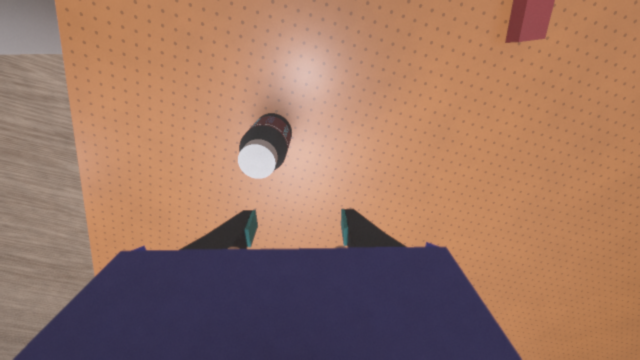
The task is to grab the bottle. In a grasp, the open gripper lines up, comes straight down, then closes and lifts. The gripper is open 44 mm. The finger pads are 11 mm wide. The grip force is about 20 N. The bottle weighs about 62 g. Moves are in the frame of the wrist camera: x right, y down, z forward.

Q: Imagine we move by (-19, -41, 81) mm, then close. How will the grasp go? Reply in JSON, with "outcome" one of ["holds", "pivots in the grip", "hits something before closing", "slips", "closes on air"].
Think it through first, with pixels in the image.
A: Open fingertips: (258, 154) and (310, 154)
Their height above the table: 56 mm
Way in: a finger hits the bottle at (249, 159).
Answer: {"outcome": "hits something before closing"}

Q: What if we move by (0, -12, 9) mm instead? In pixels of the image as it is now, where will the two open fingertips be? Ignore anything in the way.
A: (261, 194) and (339, 193)

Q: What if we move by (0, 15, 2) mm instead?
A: (258, 244) and (340, 242)

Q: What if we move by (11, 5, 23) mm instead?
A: (284, 220) and (355, 219)

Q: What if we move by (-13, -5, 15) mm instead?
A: (242, 204) and (317, 203)
